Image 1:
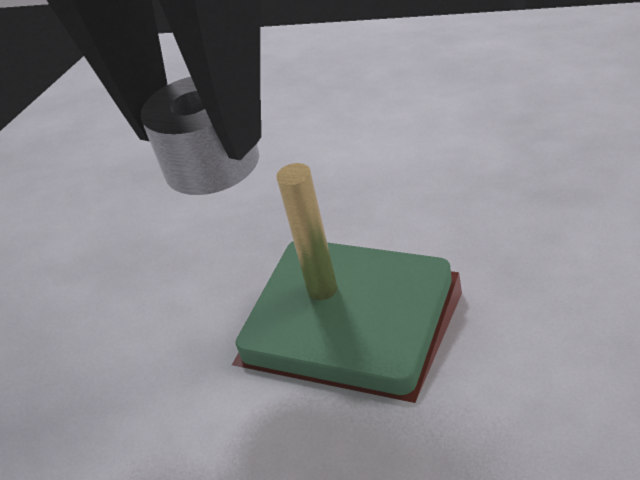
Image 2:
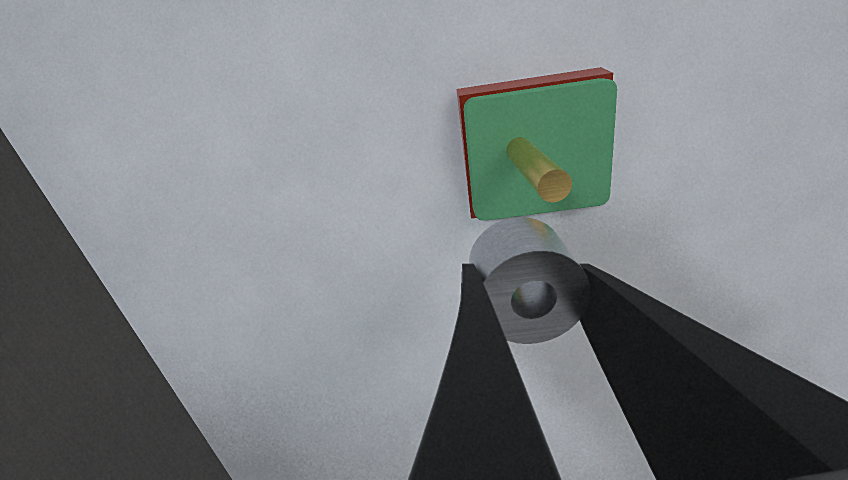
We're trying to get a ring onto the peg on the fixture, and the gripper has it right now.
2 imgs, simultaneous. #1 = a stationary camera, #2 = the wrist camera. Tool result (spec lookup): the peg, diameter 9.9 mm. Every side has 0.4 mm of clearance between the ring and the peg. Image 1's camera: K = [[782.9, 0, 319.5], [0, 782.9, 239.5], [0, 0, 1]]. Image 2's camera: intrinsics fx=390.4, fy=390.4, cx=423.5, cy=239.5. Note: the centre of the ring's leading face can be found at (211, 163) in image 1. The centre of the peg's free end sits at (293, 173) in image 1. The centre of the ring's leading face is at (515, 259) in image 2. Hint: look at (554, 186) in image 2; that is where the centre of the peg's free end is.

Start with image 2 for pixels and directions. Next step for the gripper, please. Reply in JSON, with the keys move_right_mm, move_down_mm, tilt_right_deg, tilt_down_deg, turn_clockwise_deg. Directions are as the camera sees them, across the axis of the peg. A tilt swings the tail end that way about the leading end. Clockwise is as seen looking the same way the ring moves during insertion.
{"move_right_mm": 12.6, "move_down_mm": -16.9, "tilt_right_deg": 0, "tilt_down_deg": 0, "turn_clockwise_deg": 0}
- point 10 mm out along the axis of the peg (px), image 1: (286, 145)
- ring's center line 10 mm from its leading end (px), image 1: (201, 133)
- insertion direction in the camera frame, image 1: [0.17, 0.72, 0.67]
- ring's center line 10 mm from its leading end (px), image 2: (524, 278)
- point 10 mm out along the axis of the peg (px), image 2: (566, 197)
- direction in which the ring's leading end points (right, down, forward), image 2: [-0.01, -0.44, 0.90]
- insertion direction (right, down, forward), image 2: [0.00, -0.43, 0.90]
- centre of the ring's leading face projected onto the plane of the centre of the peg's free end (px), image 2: (506, 238)
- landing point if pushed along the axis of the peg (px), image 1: (224, 202)
